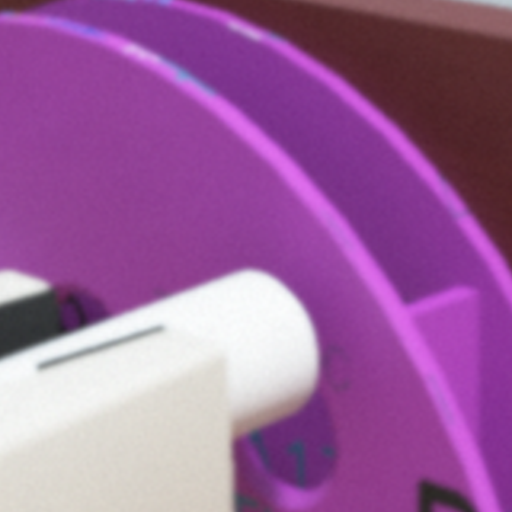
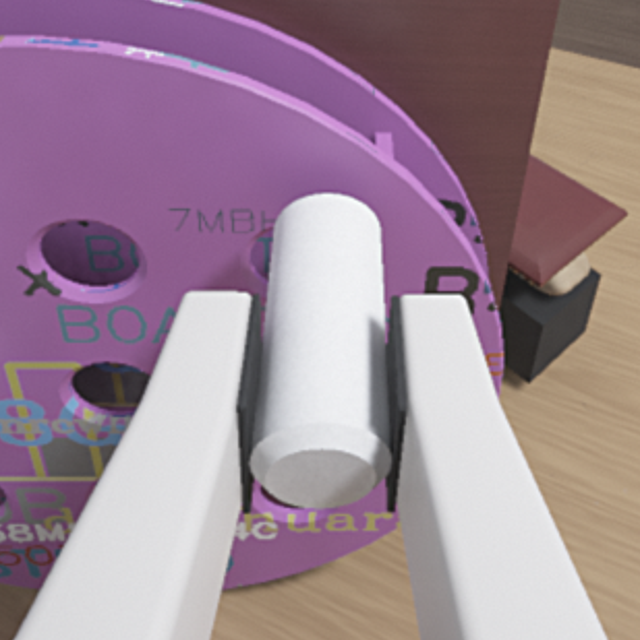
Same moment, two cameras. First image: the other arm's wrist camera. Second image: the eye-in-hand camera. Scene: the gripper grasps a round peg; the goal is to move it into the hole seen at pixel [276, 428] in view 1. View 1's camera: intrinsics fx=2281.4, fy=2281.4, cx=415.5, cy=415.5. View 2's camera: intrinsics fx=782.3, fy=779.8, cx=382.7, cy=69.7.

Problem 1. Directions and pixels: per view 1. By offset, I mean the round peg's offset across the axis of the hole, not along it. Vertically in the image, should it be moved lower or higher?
Lower

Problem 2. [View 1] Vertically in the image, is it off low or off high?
High

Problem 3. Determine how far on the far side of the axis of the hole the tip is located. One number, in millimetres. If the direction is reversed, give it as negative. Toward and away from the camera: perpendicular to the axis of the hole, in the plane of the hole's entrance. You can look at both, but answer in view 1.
-11.0

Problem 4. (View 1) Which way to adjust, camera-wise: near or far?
Far.

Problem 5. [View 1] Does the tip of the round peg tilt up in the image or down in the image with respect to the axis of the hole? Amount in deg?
Up, 2°
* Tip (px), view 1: (276, 339)
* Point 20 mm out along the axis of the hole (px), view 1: (153, 476)
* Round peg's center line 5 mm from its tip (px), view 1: (245, 351)
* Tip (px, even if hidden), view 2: (327, 224)
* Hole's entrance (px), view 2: (298, 265)
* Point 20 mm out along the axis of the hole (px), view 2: (291, 357)
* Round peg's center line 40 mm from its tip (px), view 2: (321, 455)
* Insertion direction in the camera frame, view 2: [-0.04, -0.52, 0.85]
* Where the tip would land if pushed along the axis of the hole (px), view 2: (327, 207)
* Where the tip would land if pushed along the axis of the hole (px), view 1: (302, 329)

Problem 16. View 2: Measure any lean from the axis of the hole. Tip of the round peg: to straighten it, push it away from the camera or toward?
Away

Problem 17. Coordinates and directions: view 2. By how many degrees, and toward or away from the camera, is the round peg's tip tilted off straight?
2 degrees, toward the camera.

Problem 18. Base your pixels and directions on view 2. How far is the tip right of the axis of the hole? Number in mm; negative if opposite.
4.7

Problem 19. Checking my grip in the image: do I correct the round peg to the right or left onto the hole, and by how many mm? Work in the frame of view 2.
Left, 4.7 mm
